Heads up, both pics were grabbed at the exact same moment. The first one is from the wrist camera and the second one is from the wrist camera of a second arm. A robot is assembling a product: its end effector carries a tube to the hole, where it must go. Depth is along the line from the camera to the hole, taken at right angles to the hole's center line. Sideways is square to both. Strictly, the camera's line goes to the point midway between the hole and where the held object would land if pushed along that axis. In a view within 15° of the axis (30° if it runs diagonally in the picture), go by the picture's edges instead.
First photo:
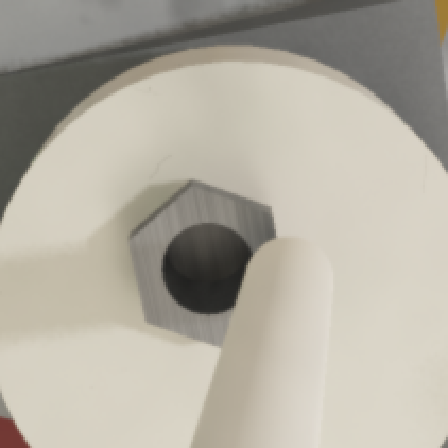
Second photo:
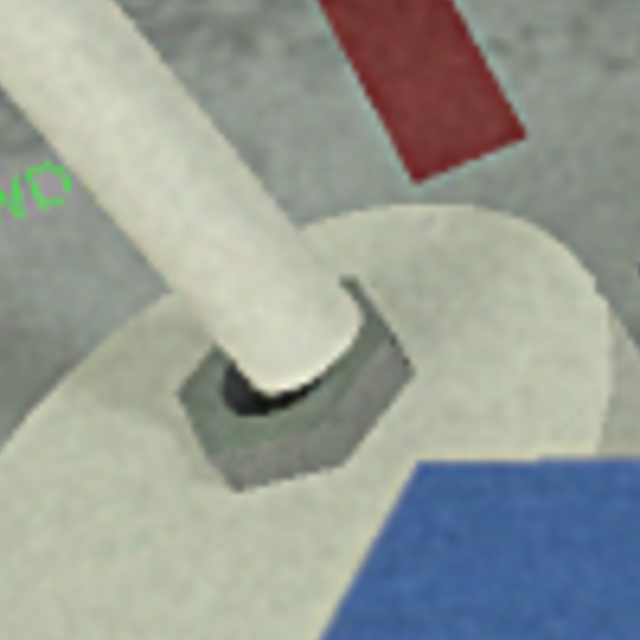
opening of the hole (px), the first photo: (208, 269)
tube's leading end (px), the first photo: (289, 280)
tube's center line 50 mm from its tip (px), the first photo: (266, 396)
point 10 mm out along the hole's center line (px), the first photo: (209, 286)
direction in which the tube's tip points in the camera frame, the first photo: [0.06, -0.38, 0.92]
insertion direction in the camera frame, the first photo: [-0.05, -0.38, 0.92]
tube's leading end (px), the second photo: (305, 344)
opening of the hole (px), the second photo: (281, 365)
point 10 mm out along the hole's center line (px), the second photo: (229, 297)
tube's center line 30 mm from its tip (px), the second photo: (118, 116)
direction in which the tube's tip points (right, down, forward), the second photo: [0.41, 0.73, 0.55]
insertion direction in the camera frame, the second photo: [0.33, 0.71, 0.62]
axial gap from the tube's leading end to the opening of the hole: 7.8 mm
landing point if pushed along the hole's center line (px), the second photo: (346, 397)
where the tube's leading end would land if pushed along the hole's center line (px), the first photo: (286, 266)

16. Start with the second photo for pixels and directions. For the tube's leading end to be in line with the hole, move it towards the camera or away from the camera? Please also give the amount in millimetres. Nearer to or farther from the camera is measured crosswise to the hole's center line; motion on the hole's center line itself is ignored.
away, 10.5 mm

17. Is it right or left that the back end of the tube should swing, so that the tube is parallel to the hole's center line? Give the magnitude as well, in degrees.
right, 2.0°

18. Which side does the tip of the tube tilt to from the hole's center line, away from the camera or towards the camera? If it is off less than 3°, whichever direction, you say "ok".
towards

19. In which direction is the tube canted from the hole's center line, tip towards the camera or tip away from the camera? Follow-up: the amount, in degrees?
towards, 6.1°

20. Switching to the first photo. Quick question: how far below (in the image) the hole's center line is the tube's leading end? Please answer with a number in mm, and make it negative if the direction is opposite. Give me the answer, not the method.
-0.2
